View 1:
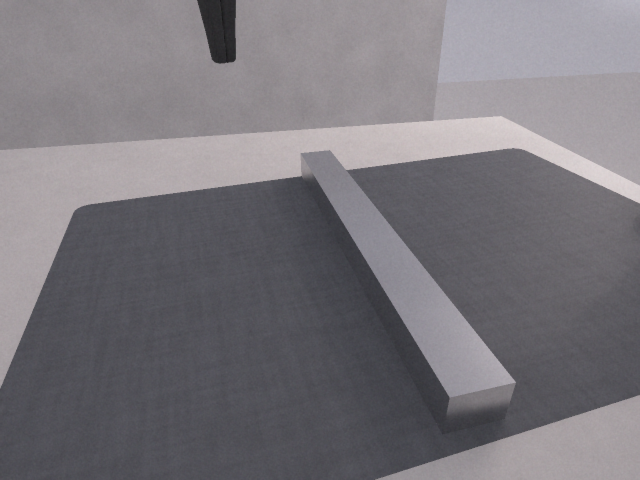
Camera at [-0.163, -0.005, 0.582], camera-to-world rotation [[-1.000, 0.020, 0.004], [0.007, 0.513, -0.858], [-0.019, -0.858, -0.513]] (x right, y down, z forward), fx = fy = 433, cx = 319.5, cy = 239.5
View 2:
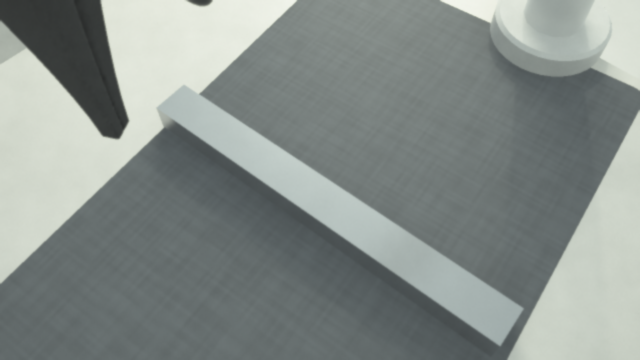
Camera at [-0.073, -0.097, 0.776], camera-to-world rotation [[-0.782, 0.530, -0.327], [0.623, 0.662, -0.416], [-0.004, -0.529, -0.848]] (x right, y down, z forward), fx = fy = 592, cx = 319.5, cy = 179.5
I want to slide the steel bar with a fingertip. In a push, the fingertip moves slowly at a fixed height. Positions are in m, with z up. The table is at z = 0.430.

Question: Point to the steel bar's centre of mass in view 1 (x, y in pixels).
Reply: [363, 235]
